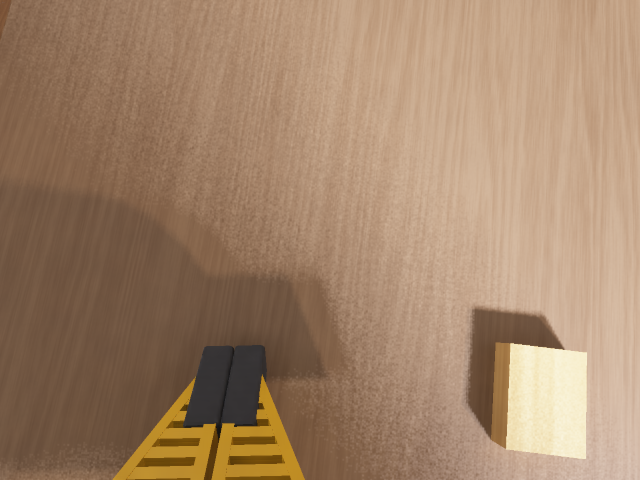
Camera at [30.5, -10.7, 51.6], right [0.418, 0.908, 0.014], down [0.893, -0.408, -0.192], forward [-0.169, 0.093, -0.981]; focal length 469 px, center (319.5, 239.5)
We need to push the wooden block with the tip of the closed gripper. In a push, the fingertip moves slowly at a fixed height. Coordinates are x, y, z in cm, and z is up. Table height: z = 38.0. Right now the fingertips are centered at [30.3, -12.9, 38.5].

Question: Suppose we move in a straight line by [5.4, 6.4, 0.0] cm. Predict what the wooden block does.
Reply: It slides, and turns counterclockwise by about 55° (seen from above).

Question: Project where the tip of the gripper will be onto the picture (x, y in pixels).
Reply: [541, 448]

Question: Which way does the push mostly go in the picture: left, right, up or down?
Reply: right

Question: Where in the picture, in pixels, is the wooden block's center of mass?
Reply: [537, 397]

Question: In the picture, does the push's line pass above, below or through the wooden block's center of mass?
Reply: Below it
